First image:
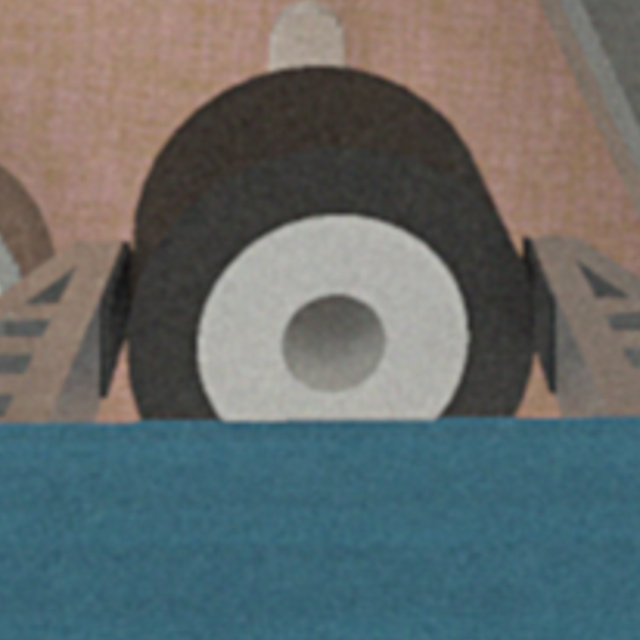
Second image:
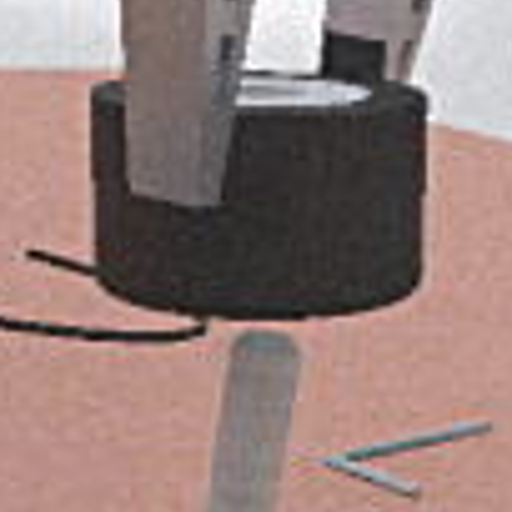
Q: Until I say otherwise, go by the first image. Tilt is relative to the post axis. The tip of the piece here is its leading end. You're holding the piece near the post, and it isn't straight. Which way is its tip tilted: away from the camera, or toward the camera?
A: toward
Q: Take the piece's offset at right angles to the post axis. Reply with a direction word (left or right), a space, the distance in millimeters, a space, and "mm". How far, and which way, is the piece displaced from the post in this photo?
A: right 0.8 mm
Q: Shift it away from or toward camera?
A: Toward
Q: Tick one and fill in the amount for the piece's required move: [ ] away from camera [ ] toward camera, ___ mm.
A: Toward camera, 1.8 mm
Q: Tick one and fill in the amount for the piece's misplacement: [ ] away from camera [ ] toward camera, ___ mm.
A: Away from camera, 1.8 mm
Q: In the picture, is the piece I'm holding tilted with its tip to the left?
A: Yes
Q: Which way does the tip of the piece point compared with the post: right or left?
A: Left
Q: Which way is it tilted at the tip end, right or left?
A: left
